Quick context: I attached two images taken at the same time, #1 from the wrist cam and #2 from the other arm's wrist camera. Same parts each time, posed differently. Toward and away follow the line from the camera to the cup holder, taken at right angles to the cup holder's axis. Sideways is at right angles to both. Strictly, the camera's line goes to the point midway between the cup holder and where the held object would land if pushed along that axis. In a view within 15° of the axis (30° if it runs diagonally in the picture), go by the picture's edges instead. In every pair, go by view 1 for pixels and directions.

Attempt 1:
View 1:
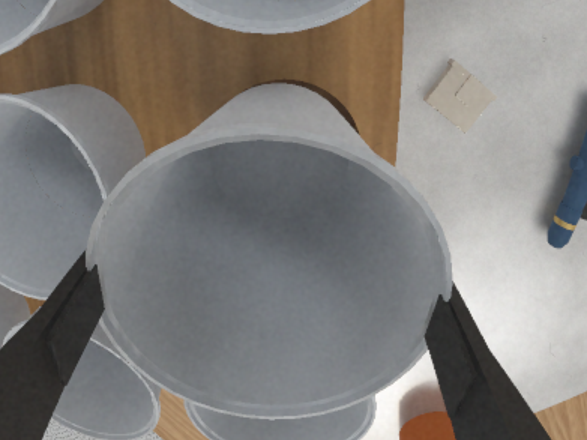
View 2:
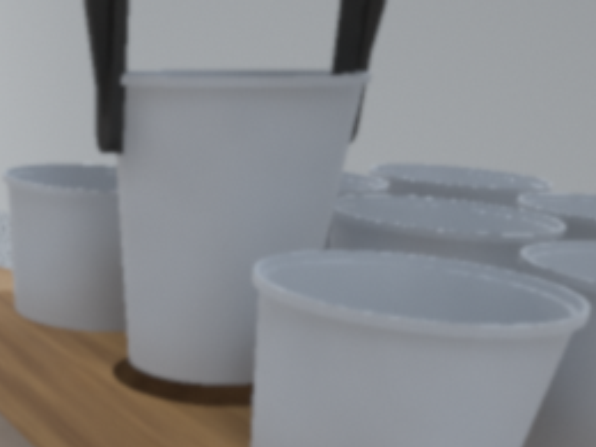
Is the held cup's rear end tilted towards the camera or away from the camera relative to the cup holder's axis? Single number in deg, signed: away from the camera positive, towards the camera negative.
+1

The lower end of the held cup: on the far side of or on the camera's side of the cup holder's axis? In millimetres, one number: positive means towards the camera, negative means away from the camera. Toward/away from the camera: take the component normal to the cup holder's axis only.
+1

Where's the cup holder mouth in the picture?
(285, 155)

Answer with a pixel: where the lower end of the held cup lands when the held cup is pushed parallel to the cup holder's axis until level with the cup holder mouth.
(280, 149)

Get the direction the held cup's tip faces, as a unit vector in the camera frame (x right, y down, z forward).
[0.03, -0.43, 0.90]

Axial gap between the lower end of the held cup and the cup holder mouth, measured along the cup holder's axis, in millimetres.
5 mm

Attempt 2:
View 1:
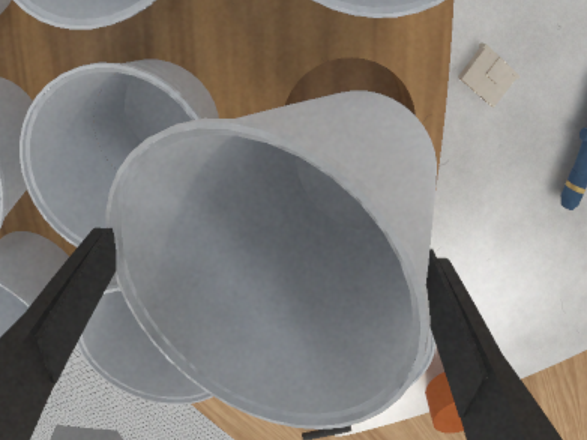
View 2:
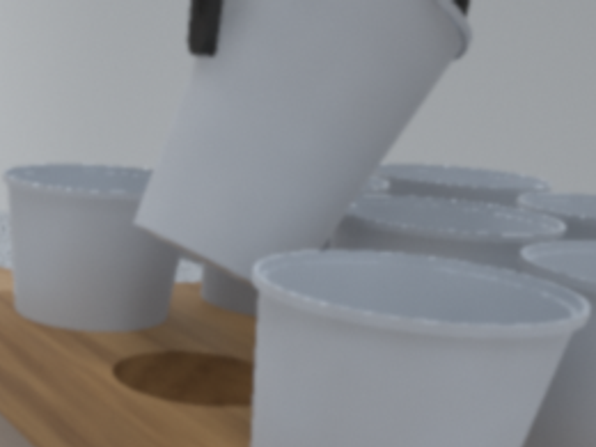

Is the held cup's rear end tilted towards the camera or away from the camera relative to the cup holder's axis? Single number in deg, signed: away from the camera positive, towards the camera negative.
-11

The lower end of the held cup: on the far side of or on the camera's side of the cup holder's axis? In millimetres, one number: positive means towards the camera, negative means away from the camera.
-3

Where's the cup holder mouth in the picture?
(350, 124)

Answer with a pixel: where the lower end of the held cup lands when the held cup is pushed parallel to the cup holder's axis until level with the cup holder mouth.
(350, 132)

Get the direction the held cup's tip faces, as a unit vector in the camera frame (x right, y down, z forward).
[0.44, -0.37, 0.82]

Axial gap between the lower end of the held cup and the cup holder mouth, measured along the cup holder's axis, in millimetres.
30 mm

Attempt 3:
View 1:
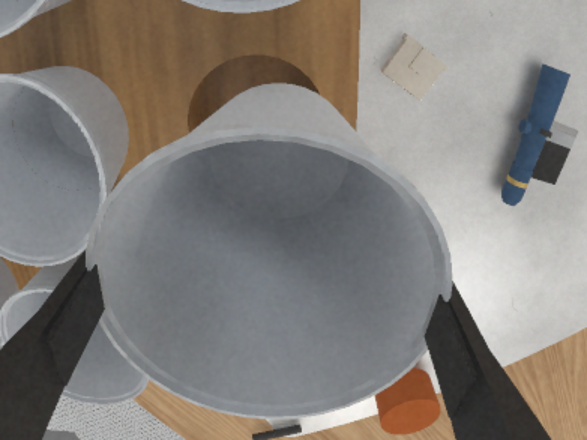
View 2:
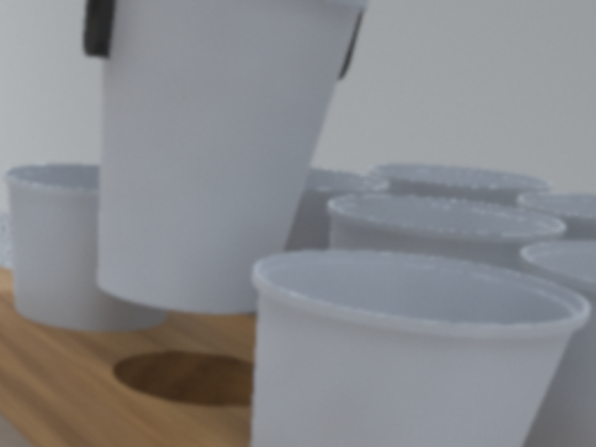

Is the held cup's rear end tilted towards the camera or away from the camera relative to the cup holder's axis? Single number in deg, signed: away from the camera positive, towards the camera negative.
0

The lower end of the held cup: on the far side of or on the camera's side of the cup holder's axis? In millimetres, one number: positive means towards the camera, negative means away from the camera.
-3

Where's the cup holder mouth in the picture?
(256, 123)

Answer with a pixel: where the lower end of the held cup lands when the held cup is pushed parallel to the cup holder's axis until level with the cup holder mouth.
(277, 131)

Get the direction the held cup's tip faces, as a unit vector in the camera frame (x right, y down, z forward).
[0.03, -0.43, 0.90]

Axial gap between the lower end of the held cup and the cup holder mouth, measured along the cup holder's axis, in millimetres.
23 mm
